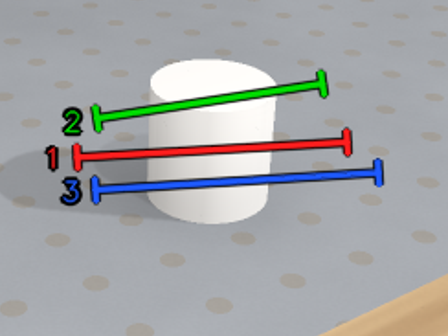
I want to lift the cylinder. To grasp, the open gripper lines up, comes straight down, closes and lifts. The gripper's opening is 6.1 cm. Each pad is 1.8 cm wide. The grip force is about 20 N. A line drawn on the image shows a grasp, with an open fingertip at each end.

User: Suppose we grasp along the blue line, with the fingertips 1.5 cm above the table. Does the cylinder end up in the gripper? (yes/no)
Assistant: no
